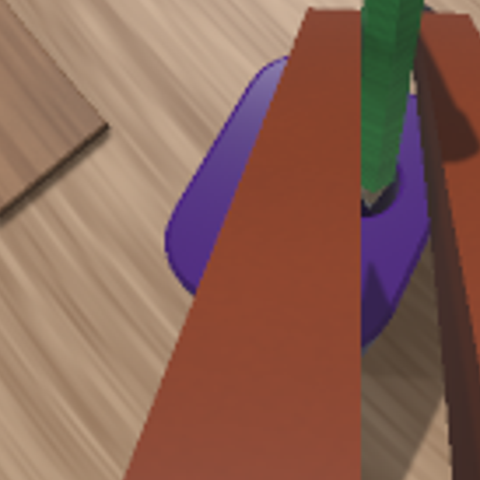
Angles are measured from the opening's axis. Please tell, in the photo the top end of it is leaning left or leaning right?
left
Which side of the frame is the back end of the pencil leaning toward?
Left
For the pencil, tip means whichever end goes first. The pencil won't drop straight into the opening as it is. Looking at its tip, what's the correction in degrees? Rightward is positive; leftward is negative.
-3°
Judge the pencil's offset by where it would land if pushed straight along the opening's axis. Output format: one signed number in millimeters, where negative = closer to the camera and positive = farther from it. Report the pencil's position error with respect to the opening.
-7.7
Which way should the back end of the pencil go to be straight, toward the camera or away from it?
Toward the camera, by 6°.
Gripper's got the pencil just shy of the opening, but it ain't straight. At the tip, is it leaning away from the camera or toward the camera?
Toward
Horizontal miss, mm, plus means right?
2.2 mm
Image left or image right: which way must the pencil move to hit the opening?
Image left
